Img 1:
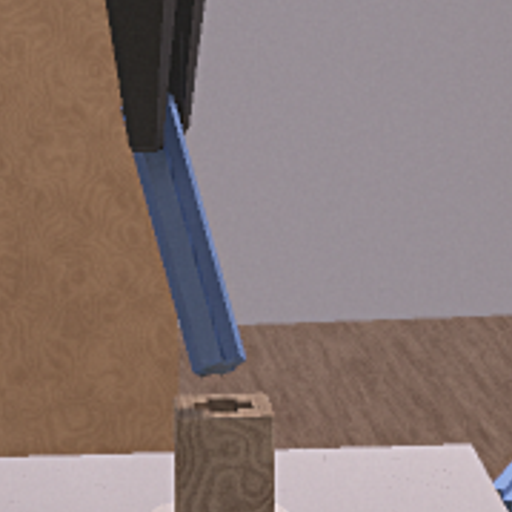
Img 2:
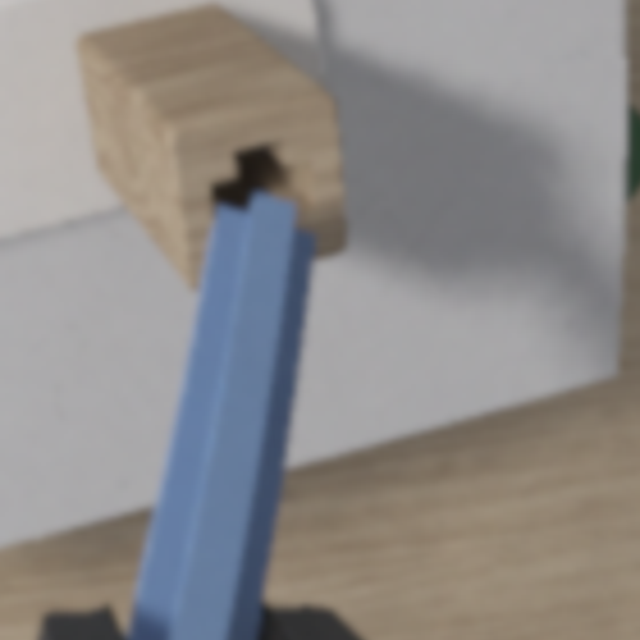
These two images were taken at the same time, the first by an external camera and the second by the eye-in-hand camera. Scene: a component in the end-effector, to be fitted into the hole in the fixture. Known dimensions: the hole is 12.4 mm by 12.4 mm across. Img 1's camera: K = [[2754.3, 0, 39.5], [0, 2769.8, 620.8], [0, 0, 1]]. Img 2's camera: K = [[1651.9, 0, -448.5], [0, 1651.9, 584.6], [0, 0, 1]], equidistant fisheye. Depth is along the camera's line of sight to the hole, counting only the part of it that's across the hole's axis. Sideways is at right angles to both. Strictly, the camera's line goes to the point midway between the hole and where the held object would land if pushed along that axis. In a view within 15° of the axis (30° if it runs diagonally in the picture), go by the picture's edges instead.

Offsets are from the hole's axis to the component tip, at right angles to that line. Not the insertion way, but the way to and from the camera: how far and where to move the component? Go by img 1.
3.0 mm closer to the camera
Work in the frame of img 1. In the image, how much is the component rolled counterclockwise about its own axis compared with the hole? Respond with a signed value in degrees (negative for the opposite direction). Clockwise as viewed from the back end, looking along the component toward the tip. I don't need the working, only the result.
-17
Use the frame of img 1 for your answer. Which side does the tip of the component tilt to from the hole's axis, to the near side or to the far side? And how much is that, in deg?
near side, 29 deg
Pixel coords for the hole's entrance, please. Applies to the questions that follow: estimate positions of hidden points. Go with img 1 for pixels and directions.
(222, 405)
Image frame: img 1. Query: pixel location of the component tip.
(220, 369)
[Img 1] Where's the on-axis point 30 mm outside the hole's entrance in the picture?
(221, 264)
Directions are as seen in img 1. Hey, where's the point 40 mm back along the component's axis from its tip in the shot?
(172, 194)
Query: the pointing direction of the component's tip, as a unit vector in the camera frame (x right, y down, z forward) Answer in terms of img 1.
[0.25, 0.95, -0.19]
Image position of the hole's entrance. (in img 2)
(263, 195)
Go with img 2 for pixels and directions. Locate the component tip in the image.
(263, 230)
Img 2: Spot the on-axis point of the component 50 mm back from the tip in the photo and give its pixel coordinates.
(195, 613)
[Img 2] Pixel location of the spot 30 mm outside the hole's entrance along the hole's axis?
(381, 322)
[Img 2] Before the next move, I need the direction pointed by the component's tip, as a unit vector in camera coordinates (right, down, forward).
[0.38, -0.80, 0.47]
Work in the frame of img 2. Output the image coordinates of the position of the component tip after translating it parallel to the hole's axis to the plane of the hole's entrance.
(239, 203)
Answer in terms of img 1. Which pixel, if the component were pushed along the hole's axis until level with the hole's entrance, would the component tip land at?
(220, 402)
